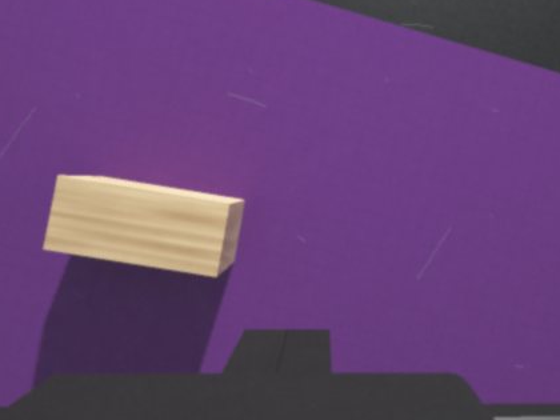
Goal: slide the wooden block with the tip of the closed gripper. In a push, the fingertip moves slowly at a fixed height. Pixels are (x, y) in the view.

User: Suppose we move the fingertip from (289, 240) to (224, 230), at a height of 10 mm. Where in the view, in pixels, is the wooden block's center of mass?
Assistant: (153, 222)

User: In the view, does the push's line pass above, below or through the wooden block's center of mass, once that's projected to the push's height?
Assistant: Through it

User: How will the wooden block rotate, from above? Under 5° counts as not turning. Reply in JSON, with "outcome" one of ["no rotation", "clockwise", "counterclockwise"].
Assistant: {"outcome": "no rotation"}
